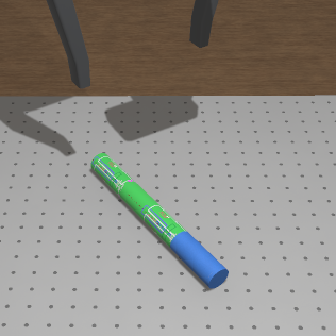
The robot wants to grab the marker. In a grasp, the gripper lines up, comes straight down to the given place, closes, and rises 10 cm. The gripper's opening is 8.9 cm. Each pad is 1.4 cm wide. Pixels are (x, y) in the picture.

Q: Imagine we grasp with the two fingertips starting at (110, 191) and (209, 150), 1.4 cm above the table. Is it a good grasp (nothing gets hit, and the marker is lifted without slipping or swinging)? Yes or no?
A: No
